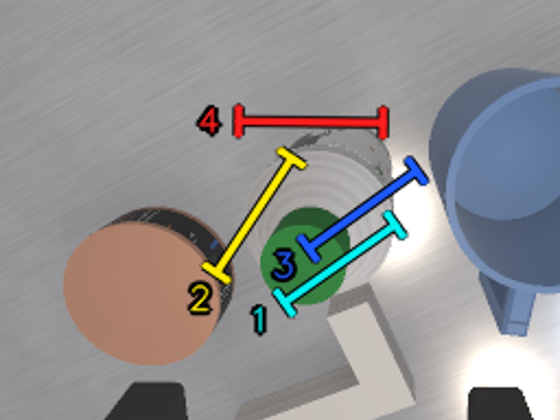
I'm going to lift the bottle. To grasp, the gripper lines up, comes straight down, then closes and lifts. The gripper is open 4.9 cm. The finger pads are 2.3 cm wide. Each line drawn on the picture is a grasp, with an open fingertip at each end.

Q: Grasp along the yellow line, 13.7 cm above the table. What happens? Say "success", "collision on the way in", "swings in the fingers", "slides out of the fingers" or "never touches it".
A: slides out of the fingers
